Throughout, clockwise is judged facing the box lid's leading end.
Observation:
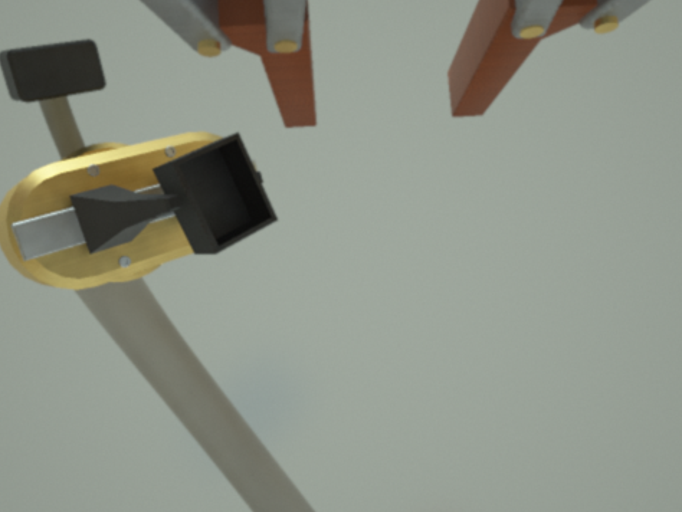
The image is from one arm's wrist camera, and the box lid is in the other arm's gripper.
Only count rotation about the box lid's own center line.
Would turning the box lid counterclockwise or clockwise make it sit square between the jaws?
Clockwise
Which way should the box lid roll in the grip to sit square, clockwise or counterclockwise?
Clockwise
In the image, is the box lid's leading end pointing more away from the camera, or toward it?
Toward
